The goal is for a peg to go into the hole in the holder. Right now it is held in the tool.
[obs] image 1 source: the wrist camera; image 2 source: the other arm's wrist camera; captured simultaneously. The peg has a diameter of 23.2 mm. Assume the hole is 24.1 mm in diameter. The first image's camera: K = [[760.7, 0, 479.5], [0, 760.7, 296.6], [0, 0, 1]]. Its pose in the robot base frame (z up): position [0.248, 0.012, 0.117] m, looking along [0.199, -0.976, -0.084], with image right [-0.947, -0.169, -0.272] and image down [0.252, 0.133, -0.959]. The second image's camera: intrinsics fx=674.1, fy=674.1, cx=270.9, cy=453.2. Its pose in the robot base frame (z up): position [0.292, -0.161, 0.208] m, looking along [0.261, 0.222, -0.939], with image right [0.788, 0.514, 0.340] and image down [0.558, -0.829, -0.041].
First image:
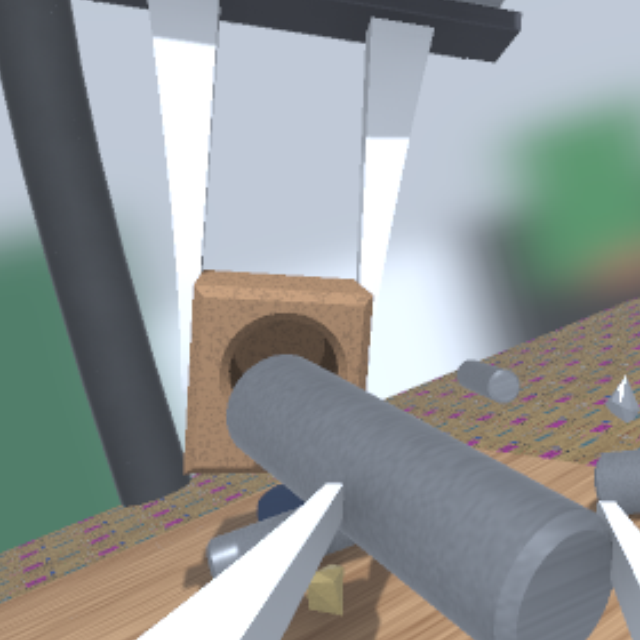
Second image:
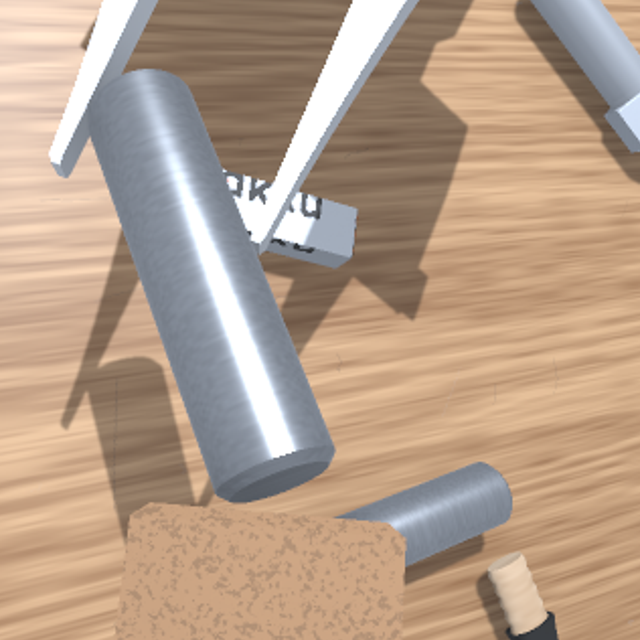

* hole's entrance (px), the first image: (284, 374)
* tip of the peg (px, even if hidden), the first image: (274, 403)
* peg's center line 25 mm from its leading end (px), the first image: (333, 443)
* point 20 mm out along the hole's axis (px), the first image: (289, 396)
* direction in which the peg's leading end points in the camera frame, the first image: [-0.65, -0.20, 0.73]
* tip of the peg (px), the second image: (279, 483)
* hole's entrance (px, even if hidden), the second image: (263, 522)
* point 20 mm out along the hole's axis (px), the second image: (273, 410)
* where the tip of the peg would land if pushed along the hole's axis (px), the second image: (276, 526)
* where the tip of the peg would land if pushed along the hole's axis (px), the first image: (273, 395)
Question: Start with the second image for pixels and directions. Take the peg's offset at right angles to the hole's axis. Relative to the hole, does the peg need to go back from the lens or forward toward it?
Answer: Forward toward the lens, 4.9 mm.
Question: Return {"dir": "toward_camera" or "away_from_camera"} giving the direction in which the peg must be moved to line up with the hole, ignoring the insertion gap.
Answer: {"dir": "toward_camera"}
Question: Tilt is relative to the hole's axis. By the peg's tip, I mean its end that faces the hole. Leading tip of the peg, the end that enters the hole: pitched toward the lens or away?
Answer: Toward the lens
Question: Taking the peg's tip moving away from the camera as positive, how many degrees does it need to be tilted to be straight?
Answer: 4°
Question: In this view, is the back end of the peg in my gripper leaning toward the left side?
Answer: Yes
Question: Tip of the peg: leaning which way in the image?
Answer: Right
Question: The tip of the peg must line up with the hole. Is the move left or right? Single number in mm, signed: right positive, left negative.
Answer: -2.2
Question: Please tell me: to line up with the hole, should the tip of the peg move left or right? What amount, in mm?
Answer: 2.2 mm left
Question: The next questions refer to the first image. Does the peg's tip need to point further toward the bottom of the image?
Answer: Yes
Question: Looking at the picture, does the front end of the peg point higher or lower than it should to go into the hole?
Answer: higher
